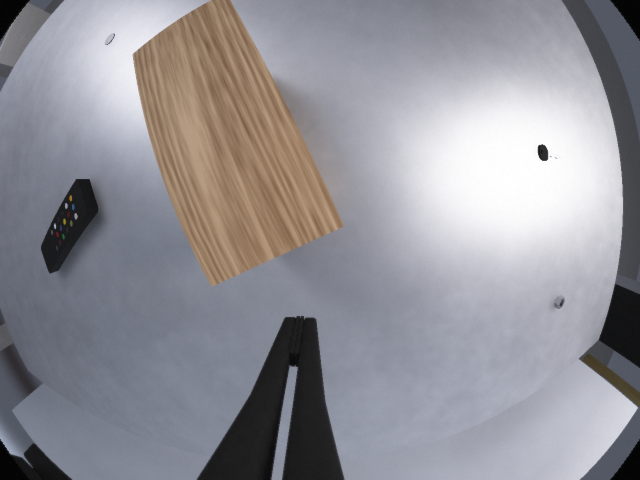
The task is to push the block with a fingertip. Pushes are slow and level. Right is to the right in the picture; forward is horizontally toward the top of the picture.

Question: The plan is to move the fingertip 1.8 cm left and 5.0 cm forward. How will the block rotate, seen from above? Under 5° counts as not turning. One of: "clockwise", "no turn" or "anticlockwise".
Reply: no turn

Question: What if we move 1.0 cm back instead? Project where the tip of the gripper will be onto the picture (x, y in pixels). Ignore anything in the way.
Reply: (301, 339)

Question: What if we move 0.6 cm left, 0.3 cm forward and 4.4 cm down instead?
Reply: (296, 284)
